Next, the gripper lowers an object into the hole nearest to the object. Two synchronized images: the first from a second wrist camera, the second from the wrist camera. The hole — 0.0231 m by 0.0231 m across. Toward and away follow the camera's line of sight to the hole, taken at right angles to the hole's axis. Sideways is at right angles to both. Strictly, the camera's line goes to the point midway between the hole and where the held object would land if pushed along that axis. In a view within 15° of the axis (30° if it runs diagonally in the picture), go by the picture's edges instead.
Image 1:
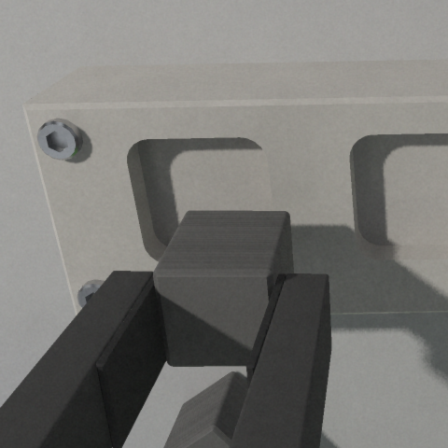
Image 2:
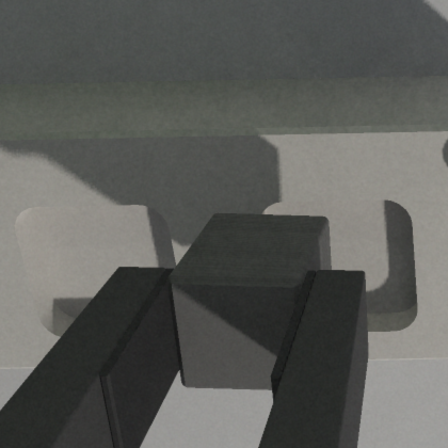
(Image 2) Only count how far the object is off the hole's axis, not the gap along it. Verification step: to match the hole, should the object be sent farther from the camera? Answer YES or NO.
YES

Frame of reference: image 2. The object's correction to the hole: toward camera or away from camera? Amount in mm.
Away from camera, 2 mm.

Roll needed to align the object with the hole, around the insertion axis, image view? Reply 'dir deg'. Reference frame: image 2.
ccw 2

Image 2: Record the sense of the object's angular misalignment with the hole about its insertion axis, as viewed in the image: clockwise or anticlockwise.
clockwise

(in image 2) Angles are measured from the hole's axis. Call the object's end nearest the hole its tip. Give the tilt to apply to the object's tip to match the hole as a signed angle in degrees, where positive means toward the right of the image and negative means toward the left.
-2°

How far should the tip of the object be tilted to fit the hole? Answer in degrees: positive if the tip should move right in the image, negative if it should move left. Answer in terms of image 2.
-2°

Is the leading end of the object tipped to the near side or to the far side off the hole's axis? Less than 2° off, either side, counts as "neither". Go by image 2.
neither

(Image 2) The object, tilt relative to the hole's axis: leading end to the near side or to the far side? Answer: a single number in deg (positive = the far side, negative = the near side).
+1
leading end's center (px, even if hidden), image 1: [243, 253]
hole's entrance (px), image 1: [204, 203]
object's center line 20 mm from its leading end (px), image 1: [218, 321]
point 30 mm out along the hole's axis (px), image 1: [148, 291]
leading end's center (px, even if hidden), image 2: [275, 264]
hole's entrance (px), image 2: [340, 268]
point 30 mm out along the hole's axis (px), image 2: [307, 382]
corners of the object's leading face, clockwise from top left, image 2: [219, 215], [324, 219], [329, 310], [229, 307]
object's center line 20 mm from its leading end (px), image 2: [238, 336]
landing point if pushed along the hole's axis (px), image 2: [286, 238]
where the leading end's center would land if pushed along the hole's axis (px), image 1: [253, 231]
